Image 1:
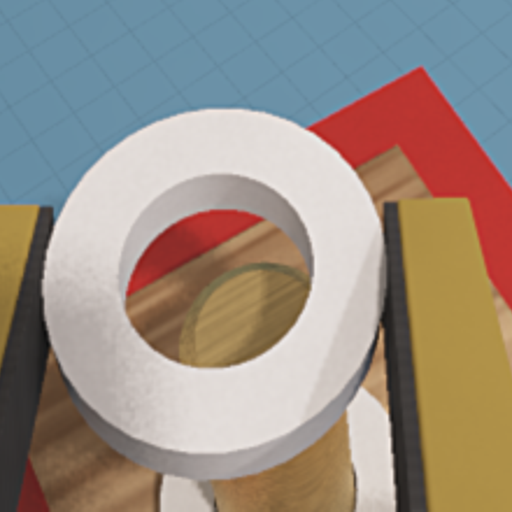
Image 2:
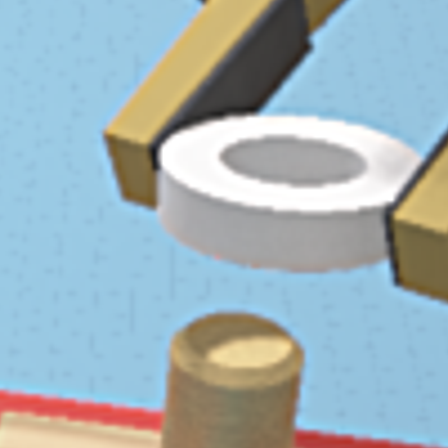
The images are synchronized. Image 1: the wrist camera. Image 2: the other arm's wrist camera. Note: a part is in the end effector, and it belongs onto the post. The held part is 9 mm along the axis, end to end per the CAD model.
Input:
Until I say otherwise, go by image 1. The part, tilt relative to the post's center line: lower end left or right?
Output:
left

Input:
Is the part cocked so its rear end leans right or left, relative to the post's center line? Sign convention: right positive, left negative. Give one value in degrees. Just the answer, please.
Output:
3

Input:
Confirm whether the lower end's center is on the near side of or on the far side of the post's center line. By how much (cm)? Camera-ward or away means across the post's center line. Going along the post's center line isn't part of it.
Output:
0.38 cm to the near side

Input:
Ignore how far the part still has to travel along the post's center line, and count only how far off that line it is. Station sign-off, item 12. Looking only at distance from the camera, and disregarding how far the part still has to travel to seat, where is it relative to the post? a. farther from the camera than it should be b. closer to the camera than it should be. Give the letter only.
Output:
b

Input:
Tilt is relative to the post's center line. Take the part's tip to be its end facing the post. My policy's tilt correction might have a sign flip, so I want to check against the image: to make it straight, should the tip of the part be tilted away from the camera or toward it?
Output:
The tip should be tilted toward the camera.

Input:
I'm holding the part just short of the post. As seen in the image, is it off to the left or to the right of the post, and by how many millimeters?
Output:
To the left, 3.6 mm

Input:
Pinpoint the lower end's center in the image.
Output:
[219, 300]

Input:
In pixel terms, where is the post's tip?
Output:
[258, 332]

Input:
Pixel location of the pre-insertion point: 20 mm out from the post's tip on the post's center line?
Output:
[244, 246]

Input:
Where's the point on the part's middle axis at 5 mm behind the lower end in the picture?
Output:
[217, 280]

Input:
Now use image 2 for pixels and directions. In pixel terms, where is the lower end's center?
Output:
[286, 221]

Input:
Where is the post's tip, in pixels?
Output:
[238, 338]

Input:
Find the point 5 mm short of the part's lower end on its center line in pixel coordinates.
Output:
[290, 186]

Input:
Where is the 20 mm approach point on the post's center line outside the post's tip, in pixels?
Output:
[253, 210]

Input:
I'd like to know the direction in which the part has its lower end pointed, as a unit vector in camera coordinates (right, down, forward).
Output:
[-0.01, 0.87, 0.49]

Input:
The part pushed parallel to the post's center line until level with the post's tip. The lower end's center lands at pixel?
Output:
[272, 332]

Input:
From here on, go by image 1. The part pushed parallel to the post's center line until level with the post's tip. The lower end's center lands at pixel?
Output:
[233, 372]

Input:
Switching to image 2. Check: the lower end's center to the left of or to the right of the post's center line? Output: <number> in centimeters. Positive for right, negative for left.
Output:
0.46

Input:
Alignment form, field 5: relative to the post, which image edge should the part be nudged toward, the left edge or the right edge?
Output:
Left edge
